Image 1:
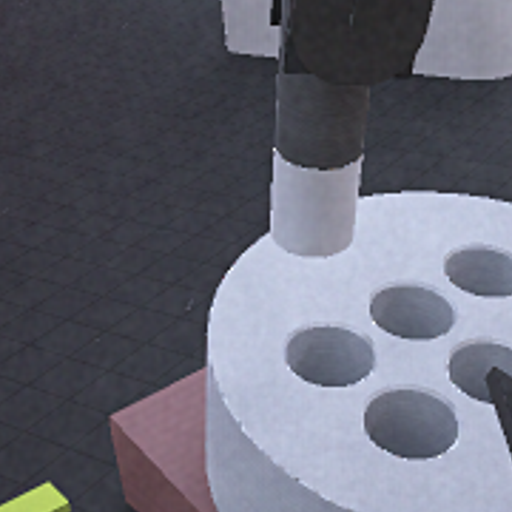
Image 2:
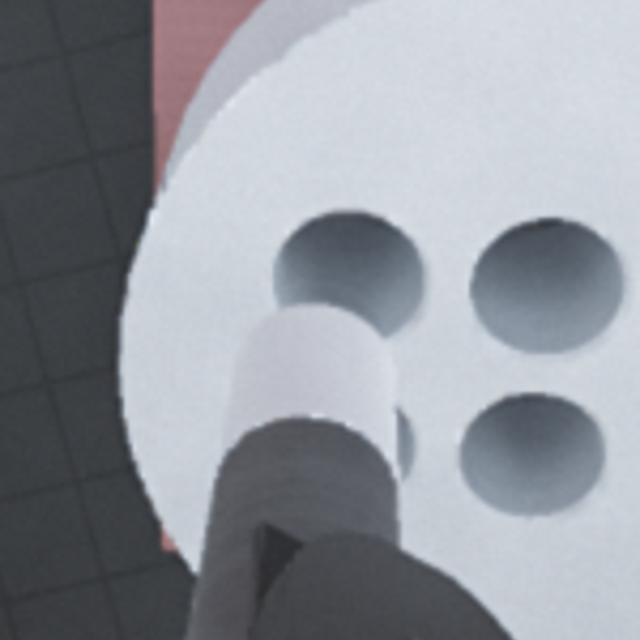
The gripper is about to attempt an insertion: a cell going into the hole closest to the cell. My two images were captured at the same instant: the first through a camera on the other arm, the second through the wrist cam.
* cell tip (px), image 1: [311, 233]
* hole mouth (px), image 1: [330, 352]
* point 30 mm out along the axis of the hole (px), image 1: [345, 220]
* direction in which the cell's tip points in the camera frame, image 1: [-0.07, 0.78, 0.63]
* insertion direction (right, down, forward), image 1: [-0.07, 0.78, 0.62]
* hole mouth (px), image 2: [348, 283]
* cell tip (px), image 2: [313, 373]
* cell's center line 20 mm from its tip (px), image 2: [304, 517]
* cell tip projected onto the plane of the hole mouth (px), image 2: [321, 244]
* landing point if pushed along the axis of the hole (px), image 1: [301, 345]

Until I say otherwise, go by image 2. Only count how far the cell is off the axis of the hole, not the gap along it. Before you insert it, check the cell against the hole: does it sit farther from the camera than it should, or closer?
Closer

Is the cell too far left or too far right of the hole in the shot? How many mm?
Left, 3.1 mm

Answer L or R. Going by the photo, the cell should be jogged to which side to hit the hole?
R

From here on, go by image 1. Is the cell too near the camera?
No

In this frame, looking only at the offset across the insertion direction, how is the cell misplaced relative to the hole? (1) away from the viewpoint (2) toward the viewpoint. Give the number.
1

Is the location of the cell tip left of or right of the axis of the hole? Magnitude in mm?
left, 5.4 mm

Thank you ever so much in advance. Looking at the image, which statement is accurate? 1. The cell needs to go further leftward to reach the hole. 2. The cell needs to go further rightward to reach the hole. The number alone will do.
2
